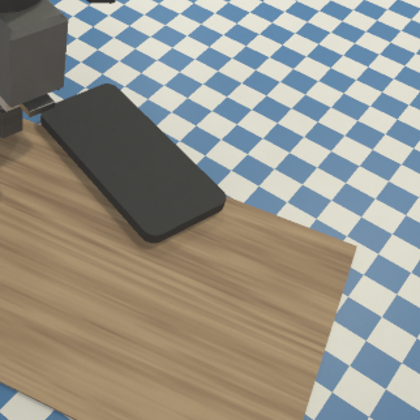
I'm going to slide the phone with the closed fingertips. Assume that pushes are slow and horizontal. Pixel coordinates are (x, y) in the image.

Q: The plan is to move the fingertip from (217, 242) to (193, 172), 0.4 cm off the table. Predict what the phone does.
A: It slides, and turns counterclockwise by about 15° (seen from above).
